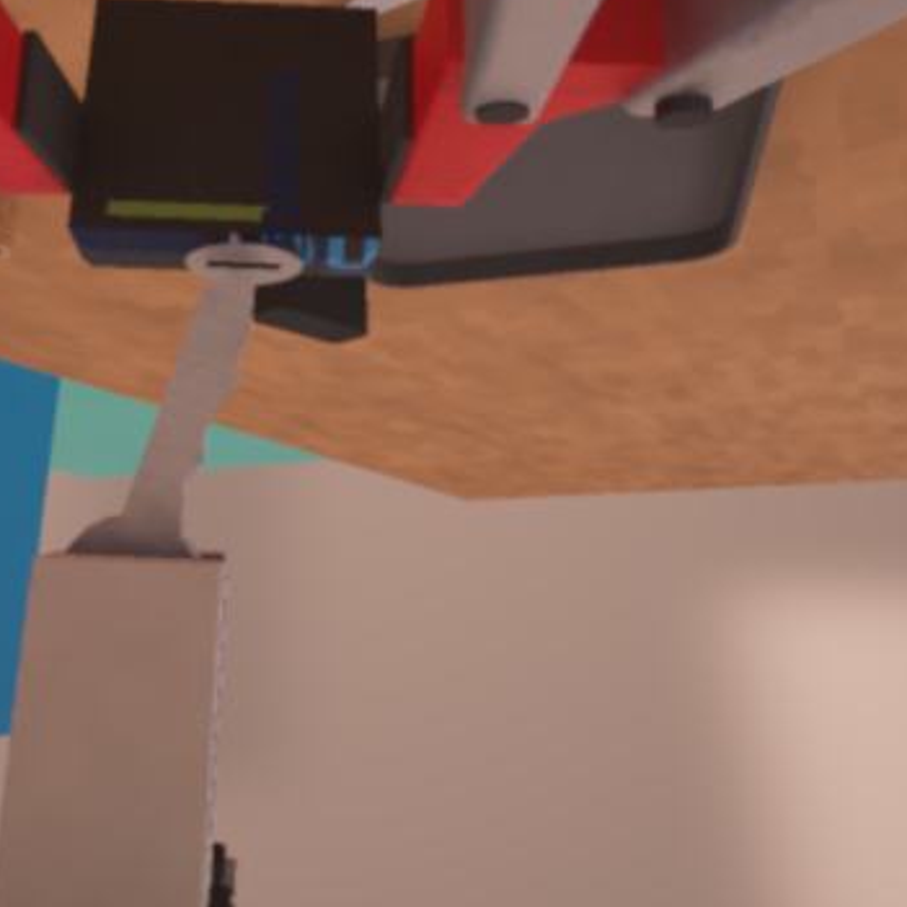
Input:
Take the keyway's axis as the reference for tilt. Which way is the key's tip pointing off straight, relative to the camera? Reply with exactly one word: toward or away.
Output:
toward
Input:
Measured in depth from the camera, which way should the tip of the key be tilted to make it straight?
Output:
Away from the camera
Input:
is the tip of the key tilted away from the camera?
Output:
no
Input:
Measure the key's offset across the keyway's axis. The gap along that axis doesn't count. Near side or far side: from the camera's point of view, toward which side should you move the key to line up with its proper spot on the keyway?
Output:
Near side
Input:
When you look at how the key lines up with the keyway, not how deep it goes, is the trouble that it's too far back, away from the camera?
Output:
Yes
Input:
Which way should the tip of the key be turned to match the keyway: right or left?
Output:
Left
